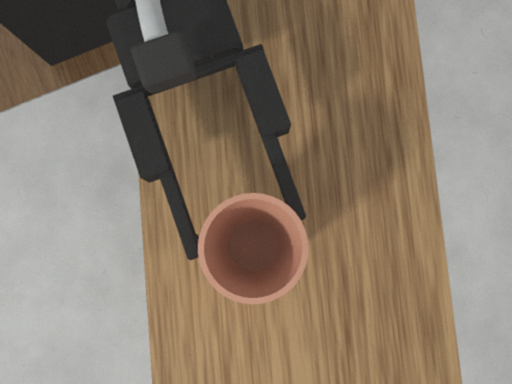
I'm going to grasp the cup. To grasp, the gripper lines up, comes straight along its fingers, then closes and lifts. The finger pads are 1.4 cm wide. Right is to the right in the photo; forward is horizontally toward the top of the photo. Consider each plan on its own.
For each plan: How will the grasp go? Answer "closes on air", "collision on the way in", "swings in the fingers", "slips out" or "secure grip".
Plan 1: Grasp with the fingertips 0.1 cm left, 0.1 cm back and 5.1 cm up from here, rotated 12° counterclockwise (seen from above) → closes on air
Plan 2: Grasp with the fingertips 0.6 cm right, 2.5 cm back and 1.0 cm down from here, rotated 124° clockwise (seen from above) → collision on the way in
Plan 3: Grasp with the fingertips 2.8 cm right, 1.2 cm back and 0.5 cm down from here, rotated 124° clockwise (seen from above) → slips out
